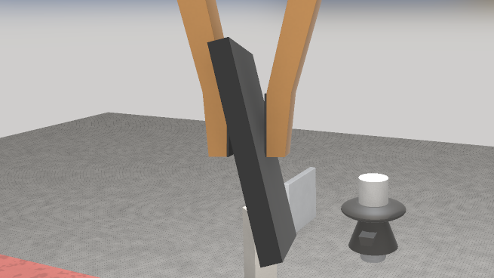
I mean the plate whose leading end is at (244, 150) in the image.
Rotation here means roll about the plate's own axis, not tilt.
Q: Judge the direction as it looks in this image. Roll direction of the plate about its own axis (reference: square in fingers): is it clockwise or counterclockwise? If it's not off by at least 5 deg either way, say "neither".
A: Counterclockwise
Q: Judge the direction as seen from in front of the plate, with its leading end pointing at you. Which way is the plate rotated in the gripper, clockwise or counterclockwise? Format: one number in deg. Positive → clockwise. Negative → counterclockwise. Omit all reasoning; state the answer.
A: -14
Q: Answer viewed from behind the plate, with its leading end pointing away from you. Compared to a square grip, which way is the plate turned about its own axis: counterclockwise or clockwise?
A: Clockwise
